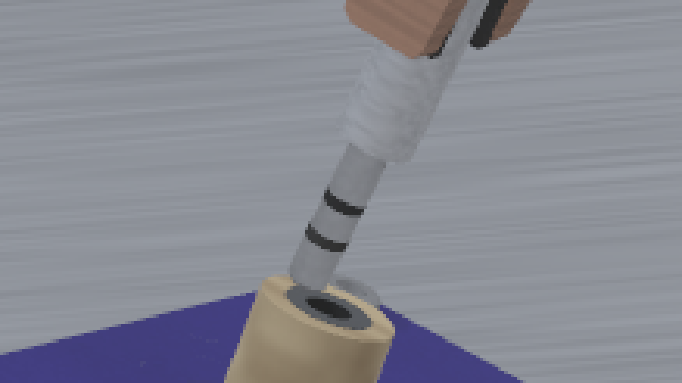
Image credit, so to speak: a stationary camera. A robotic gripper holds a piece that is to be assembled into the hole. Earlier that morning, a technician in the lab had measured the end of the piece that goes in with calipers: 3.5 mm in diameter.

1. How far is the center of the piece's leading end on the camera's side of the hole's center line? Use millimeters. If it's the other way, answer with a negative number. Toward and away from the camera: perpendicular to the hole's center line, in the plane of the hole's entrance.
+6.4

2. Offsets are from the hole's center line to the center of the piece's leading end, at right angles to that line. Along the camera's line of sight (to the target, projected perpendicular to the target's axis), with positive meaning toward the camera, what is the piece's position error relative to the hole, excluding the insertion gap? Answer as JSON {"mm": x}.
{"mm": 6.4}

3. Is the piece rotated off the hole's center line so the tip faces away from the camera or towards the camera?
away

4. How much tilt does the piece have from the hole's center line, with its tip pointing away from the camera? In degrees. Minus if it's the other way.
+6

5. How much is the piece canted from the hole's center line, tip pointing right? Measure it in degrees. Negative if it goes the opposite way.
-5

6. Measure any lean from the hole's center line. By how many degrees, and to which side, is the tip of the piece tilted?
5° to the left

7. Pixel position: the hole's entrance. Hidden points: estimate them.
(328, 308)

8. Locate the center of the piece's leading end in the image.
(304, 283)

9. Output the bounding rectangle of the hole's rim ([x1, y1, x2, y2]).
[305, 297, 351, 319]

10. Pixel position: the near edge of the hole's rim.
(325, 315)

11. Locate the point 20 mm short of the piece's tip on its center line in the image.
(405, 76)

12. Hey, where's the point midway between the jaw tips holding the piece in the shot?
(422, 32)

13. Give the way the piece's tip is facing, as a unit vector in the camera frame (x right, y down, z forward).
[-0.42, 0.80, 0.42]

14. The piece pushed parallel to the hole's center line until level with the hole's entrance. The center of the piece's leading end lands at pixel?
(290, 319)
